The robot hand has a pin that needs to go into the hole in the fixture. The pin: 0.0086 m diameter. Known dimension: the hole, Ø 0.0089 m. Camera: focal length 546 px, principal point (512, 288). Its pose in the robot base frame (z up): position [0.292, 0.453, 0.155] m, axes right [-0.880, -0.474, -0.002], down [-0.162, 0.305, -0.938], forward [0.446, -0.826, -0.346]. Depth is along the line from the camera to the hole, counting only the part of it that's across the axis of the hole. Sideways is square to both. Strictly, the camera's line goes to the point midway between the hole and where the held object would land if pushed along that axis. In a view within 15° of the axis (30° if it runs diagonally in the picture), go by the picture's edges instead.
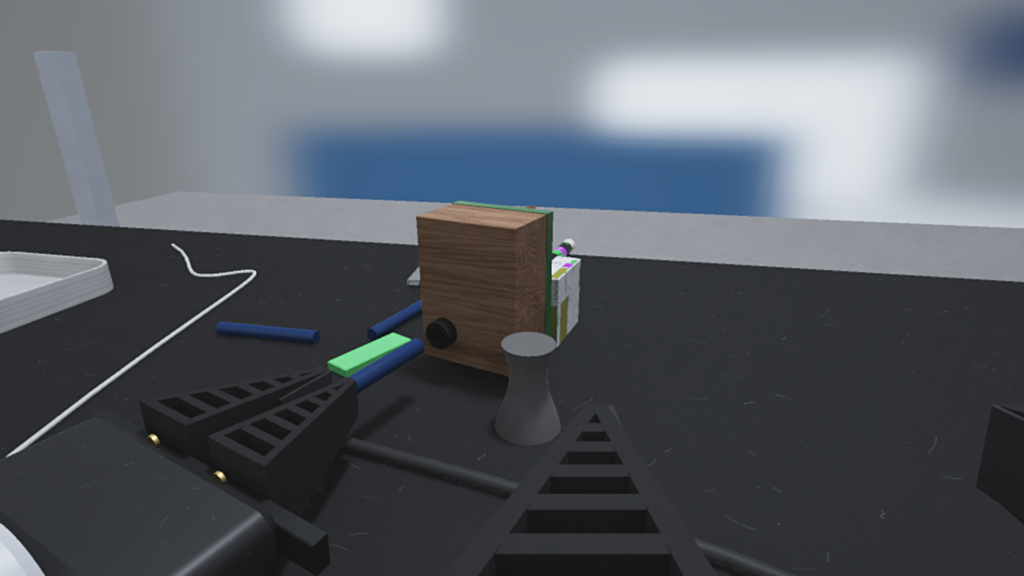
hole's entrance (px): (437, 336)
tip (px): (417, 346)
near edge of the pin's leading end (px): (422, 342)
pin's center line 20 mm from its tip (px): (392, 361)
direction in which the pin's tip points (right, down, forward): [0.47, -0.29, 0.83]
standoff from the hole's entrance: 16.0 mm
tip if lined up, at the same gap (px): (419, 347)
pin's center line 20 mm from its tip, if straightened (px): (392, 362)
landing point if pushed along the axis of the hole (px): (436, 334)
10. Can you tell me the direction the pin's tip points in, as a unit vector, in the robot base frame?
[0.00, -1.00, -0.02]
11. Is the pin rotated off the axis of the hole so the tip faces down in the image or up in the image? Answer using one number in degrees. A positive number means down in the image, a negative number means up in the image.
1
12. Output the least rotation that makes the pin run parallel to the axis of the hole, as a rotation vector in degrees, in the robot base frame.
[-1, 0, 0]
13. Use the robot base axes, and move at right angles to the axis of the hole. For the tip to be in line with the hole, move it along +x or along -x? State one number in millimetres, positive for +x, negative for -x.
-0.9
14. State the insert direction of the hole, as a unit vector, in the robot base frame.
[0.00, -1.00, 0.00]
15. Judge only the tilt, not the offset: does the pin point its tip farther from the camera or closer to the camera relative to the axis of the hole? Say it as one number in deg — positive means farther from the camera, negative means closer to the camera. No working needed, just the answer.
1
